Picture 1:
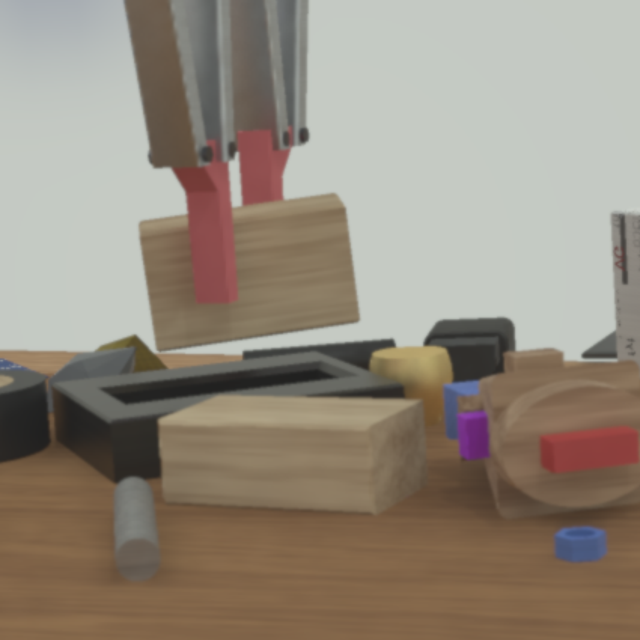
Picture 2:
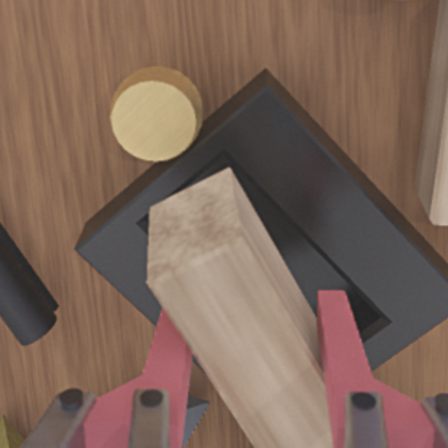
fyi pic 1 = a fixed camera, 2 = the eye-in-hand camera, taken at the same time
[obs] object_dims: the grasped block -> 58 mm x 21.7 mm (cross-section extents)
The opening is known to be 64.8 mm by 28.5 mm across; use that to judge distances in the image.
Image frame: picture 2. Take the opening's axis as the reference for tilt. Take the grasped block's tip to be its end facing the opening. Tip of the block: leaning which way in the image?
Left
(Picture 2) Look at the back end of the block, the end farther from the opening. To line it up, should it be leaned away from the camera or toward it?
Toward it
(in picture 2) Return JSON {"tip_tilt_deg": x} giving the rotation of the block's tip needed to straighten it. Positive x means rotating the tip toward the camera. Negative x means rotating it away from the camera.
{"tip_tilt_deg": -2}
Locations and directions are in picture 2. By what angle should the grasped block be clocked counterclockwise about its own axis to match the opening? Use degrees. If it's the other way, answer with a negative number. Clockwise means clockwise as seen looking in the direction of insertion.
15
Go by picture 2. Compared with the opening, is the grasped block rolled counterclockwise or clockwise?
Clockwise
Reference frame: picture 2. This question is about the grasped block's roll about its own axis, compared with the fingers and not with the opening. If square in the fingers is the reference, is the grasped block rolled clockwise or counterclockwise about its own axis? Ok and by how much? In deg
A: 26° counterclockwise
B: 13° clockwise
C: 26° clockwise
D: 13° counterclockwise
A
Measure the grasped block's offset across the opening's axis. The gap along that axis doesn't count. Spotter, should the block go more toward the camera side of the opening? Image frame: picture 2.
No
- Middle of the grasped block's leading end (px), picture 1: (256, 329)
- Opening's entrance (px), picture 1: (227, 381)
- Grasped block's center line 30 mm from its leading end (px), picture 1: (242, 227)
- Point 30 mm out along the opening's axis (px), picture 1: (220, 277)
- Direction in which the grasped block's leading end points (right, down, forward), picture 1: [0.13, 0.97, 0.20]
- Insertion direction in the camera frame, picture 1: [0.07, 0.99, 0.12]
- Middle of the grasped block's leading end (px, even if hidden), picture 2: (243, 276)
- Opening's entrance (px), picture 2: (265, 273)
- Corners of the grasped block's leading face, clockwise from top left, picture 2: (155, 206), (227, 170), (325, 340), (258, 372)
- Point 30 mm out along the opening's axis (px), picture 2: (267, 340)
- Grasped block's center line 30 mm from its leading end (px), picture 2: (257, 353)
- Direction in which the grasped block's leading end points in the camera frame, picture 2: [-0.06, -0.32, 0.95]
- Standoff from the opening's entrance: 14.1 mm
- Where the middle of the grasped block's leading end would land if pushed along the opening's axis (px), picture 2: (244, 248)
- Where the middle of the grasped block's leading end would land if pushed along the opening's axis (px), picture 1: (259, 378)
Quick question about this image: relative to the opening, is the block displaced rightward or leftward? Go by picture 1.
It's displaced rightward.
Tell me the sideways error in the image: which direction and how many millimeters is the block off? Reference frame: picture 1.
Right, 9.2 mm
